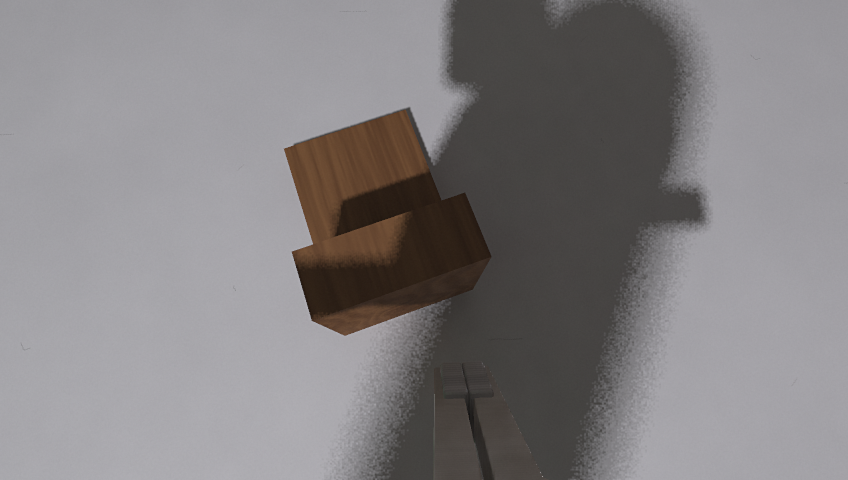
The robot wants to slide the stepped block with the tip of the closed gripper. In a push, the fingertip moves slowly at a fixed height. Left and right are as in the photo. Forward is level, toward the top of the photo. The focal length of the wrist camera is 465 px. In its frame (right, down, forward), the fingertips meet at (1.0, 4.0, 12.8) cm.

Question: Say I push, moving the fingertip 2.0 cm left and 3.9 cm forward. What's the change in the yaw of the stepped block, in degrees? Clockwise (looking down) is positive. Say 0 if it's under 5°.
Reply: 0

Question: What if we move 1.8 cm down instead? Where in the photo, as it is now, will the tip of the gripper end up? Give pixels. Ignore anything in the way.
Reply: (457, 382)

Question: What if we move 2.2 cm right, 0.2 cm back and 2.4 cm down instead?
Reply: (524, 387)

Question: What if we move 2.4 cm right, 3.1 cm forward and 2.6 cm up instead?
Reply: (567, 252)

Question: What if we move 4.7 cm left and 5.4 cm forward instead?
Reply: (303, 198)
